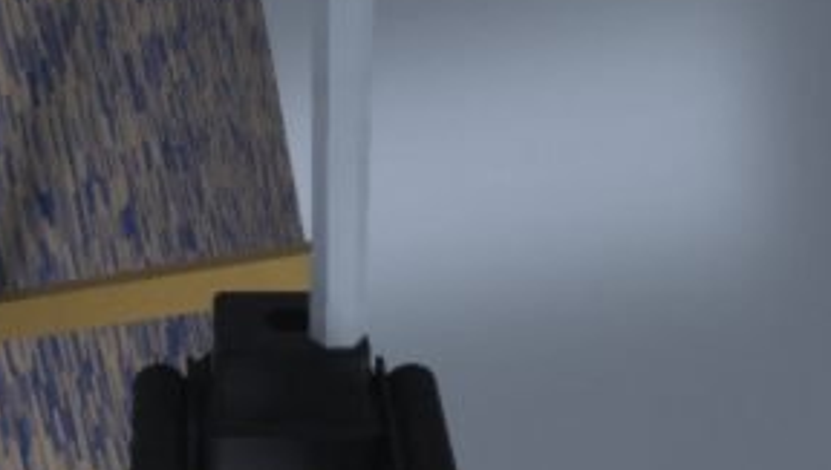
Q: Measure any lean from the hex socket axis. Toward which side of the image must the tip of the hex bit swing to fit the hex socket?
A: Left

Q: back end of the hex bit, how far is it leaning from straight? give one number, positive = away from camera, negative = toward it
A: +2°

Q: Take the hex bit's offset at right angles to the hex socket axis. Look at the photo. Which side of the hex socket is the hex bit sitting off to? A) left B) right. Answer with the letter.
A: B

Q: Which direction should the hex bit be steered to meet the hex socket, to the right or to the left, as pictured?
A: It should be steered to the left.

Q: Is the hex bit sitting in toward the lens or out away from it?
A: in

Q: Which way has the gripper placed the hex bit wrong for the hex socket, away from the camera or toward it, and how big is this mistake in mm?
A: Toward the camera, 7.6 mm.

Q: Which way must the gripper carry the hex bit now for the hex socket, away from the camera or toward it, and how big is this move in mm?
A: Away from the camera, 7.6 mm.
